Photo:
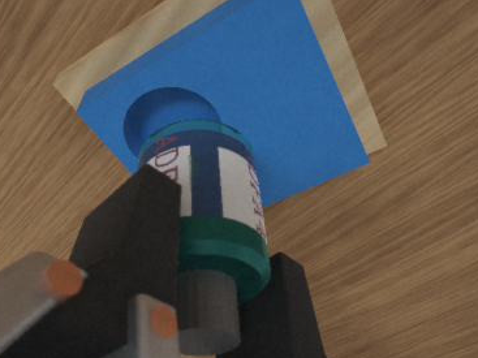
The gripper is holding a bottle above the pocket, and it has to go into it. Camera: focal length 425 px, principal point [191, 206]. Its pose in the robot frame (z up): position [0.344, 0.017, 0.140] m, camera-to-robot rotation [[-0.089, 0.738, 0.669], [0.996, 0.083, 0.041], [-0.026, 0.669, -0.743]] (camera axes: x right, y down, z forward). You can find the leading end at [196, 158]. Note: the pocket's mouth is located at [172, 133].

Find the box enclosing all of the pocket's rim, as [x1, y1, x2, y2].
[123, 87, 222, 172]

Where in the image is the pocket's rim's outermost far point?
[170, 172]

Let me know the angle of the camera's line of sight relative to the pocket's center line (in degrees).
32.4

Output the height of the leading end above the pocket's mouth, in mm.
26

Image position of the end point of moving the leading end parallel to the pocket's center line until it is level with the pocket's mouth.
[197, 109]

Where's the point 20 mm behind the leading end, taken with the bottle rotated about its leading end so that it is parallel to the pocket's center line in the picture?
[194, 209]

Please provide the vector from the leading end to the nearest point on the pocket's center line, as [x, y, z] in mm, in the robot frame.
[9.3, -7.1, 0.0]

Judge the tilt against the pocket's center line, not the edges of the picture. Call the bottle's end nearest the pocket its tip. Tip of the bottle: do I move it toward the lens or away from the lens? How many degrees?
Away from the lens, 9.9°

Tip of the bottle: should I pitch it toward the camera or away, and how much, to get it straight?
Away, 9.9°

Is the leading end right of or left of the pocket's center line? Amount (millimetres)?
7 mm right

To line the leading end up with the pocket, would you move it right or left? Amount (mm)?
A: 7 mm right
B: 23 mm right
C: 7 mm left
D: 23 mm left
C

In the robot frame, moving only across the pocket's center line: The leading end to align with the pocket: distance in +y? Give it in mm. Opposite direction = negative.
-7

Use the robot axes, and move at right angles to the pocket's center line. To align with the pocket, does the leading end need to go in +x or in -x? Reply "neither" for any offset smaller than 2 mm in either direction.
+x

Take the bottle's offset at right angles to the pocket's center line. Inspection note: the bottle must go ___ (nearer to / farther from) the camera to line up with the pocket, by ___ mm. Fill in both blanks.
Farther from, 9 mm

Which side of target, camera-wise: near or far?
Near.

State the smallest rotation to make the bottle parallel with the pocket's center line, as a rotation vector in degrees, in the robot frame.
[3, -10, 0]

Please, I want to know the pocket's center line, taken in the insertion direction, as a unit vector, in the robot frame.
[0.00, 0.00, -1.00]

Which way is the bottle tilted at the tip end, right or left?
Left

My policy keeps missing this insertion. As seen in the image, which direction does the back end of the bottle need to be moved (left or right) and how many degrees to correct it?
Left, 3.0 degrees
